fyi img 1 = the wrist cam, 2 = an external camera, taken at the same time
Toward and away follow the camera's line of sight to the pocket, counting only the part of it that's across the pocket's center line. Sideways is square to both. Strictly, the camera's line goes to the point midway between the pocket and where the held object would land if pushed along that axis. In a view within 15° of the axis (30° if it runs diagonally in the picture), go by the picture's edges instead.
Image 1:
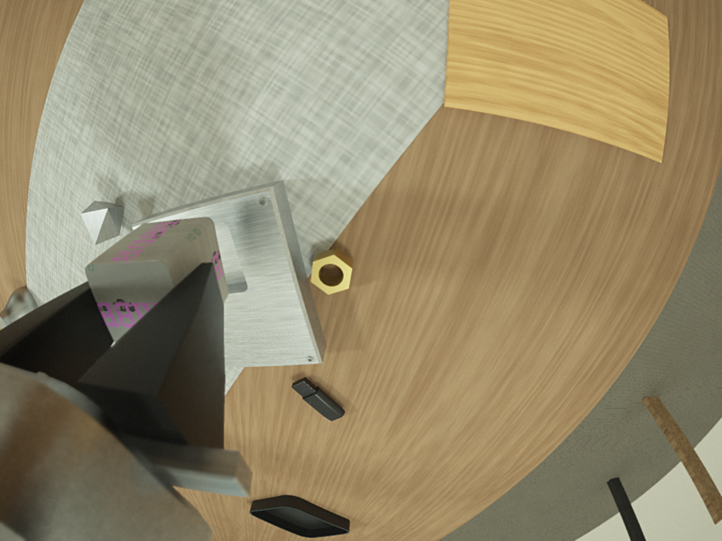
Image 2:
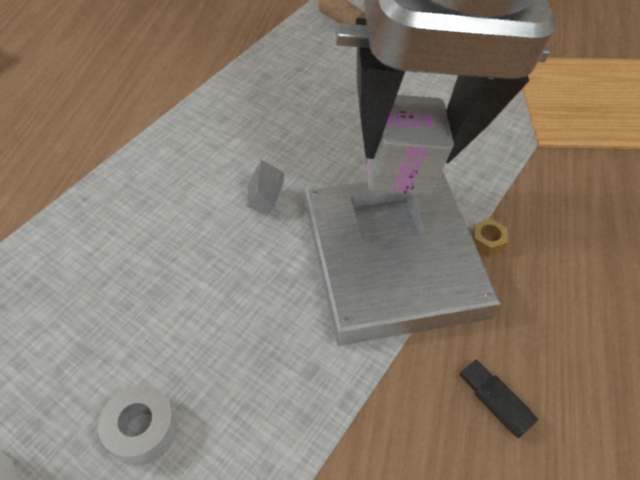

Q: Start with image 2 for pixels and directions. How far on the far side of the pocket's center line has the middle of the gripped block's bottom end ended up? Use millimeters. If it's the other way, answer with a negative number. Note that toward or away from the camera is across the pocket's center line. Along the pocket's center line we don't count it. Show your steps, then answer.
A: Image 2: leading end at x=397, y=168, pocket at x=387, y=214
Image 1: leading end at x=183, y=261, pocket at x=207, y=262
Let g be the gap along the axis, d the offset away from image 2's camera, and s the offset to the right in image 2
s ≈ 1.9 mm
In image 2 it looks 26.6 mm out along the axis: 0.63 g + 0.77 d = 26.6
In image 1 it looks 7.5 mm out along the axis: 0.62 g - 0.58 d - 0.53 s = 7.5
Solving: g = 26.1 mm, d = 13.2 mm
Final answer: 13.2

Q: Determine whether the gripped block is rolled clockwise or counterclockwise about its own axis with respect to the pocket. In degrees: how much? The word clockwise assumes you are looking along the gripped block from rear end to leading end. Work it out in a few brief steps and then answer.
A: Across its leading end, its midline runs from x=366, y=167 to x=428, y=170
Matched to the pocket, that would run from x=367, y=170 to x=427, y=167
So it's rolled about 9° clockwise
Final answer: Clockwise, 9°

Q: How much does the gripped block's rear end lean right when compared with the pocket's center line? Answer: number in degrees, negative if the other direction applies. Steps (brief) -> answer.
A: Leading end at x=397, y=168
30 mm back along its center line: x=410, y=131
If it were straight, that would be at x=403, y=129
The difference has a component of 7.1 px right
At about 1.9 px/mm, that's 7.1 / 1.9 = 3.7 mm
Its rear end leans asin(3.7 / 30) = 7° that way, so its leading end points left
Final answer: 7
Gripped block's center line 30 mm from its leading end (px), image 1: x=149, y=299
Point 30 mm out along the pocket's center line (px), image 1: x=176, y=291
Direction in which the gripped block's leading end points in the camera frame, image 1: [-0.08, -0.45, 0.89]
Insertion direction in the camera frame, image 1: [0.04, -0.41, 0.91]
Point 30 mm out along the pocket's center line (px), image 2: x=392, y=180
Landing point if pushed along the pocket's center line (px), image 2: x=392, y=198
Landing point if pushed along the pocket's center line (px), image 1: x=210, y=239

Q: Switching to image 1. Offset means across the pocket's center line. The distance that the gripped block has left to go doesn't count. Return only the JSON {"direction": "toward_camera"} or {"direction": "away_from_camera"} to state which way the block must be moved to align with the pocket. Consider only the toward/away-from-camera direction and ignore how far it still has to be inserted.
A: {"direction": "away_from_camera"}

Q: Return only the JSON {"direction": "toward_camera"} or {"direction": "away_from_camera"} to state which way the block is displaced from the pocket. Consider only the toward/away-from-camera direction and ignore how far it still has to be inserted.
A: {"direction": "toward_camera"}

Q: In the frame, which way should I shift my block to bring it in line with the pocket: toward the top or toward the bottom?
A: bottom
